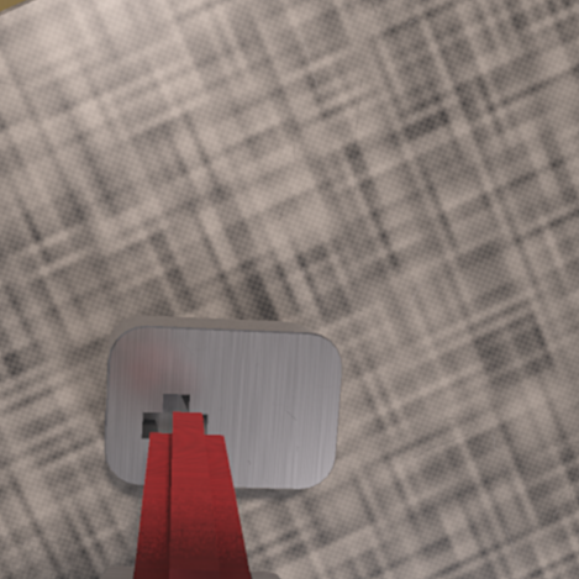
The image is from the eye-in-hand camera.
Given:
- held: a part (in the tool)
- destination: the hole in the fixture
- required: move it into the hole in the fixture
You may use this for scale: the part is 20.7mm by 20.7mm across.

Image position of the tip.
(186, 447)
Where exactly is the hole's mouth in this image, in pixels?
(174, 426)
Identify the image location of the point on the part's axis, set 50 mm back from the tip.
(189, 537)
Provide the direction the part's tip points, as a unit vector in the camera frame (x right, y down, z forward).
[0.04, -0.14, 0.99]
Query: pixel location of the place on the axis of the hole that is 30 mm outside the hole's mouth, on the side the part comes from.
(185, 456)
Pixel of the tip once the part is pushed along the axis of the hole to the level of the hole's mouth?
(176, 419)
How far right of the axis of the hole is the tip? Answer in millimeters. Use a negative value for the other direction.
1.1
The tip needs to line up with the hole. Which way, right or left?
Left
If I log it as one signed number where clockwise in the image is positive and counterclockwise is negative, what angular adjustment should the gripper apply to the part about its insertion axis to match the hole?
2.0°
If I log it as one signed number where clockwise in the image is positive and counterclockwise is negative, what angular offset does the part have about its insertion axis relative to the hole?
-2.0°
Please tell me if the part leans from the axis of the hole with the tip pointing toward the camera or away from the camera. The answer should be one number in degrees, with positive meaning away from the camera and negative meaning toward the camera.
-1.1
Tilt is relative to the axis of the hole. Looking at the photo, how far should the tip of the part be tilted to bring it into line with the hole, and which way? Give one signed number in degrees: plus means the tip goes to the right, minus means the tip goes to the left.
-6.8°
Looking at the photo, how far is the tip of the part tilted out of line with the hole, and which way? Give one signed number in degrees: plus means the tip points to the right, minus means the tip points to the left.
6.8°
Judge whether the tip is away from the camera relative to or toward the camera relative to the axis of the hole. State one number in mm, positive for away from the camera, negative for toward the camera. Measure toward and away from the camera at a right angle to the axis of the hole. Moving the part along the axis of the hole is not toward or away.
-2.1
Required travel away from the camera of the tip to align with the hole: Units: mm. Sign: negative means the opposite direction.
2.1
